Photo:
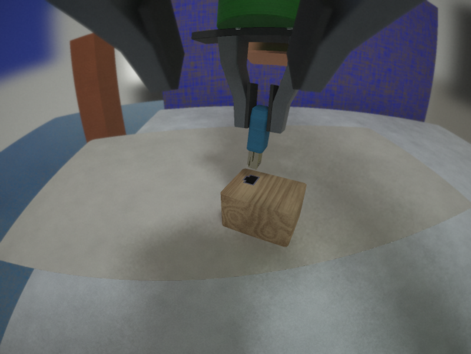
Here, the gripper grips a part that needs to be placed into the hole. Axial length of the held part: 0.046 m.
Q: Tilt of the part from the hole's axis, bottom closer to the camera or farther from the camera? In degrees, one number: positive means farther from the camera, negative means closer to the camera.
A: 2

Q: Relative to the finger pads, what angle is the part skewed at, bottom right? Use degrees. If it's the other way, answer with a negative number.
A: -5

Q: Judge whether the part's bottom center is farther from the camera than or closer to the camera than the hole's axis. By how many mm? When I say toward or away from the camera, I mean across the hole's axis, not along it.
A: Closer, 0.7 mm

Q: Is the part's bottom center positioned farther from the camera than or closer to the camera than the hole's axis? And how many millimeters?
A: Closer, 0.7 mm

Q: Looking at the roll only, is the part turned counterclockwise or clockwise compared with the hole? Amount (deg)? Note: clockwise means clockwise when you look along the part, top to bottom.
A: Can't tell exactly from this view: somewhere between 23° clockwise and 8° counterclockwise. A closer look or another angle would help.

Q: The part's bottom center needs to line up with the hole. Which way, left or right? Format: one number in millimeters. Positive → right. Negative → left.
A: -1.7
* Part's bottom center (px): [254, 165]
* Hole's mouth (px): [251, 179]
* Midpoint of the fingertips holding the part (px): [260, 128]
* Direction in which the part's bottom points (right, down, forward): [-0.08, 0.83, 0.55]
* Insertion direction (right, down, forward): [0.00, 0.85, 0.52]
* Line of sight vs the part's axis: 60°

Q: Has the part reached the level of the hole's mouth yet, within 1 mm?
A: No
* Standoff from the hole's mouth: 13.9 mm
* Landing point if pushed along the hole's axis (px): [253, 180]
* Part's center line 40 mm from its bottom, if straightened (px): [256, 115]
